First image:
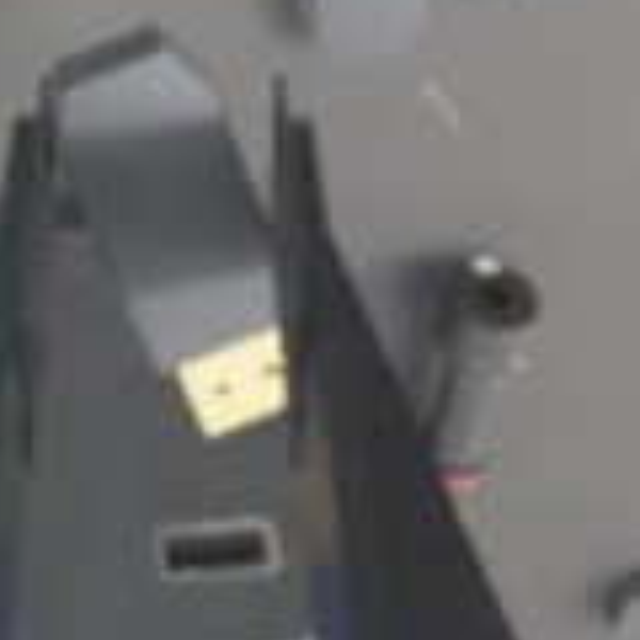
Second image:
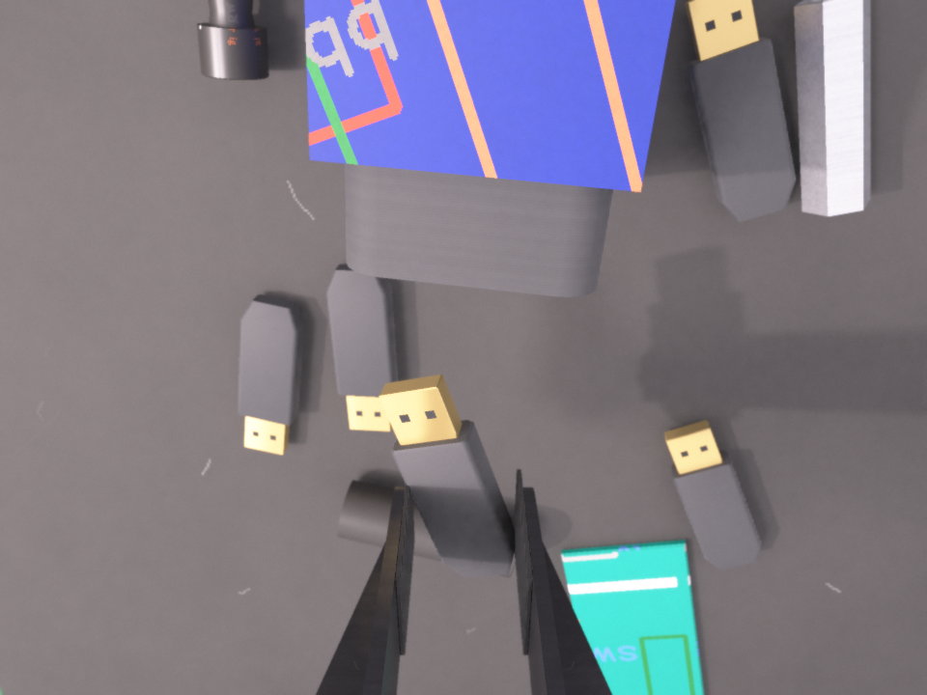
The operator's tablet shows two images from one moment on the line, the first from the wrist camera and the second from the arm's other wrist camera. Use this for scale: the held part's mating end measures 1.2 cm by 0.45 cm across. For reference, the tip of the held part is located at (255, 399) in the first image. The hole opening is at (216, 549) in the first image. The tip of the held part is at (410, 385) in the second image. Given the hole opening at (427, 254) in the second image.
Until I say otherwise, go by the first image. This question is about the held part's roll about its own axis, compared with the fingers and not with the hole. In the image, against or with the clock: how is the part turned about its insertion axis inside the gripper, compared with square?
against the clock

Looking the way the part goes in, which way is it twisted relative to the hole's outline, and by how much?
Counterclockwise, 5°

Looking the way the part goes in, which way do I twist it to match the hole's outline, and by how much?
Clockwise, 5°

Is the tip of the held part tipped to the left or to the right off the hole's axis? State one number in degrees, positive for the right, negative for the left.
22
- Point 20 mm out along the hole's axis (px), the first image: (231, 438)
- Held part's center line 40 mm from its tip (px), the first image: (138, 127)
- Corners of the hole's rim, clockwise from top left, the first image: (161, 534), (264, 526), (272, 565), (166, 574)
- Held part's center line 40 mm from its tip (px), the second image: (475, 537)
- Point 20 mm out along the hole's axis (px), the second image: (422, 358)
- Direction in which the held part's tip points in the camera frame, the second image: [-0.31, -0.84, -0.45]
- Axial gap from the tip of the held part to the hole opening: 26.0 mm
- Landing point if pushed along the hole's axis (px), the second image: (414, 252)
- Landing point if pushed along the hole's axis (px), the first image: (234, 546)
